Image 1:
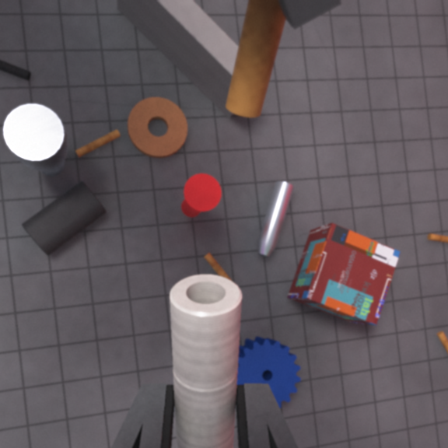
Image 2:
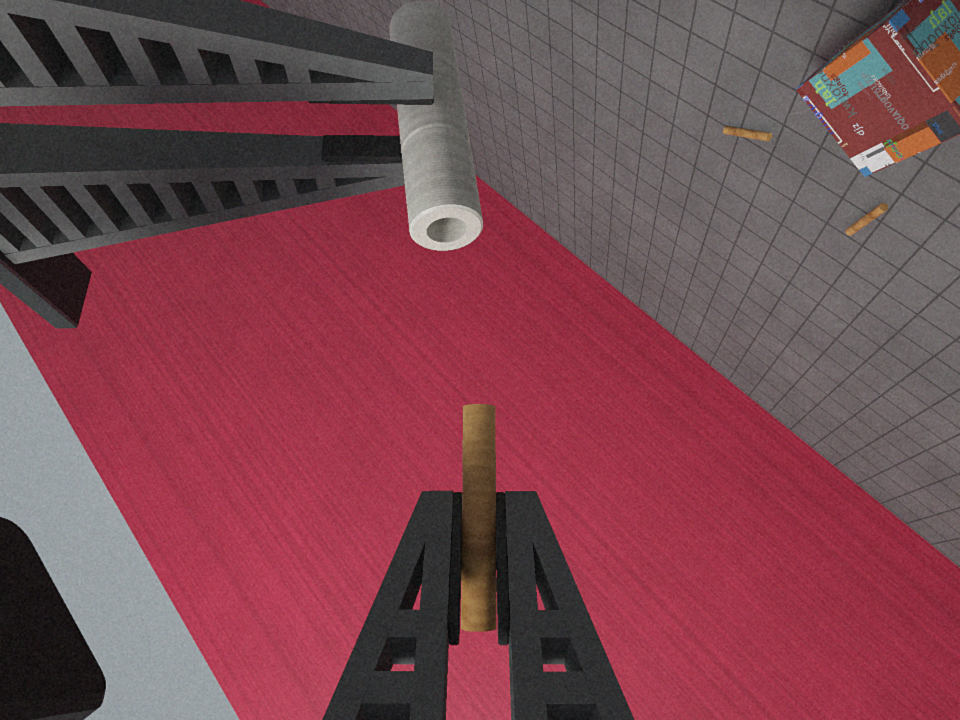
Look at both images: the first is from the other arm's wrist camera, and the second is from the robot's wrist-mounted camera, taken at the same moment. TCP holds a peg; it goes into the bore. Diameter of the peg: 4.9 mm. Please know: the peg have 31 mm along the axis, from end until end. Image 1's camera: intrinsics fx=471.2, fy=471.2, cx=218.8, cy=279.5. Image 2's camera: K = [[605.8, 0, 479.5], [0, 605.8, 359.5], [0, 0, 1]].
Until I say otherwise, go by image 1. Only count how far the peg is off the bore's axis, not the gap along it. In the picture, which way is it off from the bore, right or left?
right
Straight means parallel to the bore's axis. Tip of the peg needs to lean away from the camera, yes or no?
No
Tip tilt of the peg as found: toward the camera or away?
As found, the tip is tilted 6.6° away from the camera.
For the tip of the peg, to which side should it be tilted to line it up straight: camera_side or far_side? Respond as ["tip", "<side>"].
["tip", "camera_side"]
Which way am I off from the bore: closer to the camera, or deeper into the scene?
Deeper into the scene.
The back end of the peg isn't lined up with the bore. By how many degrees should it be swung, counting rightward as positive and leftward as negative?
-10.7°
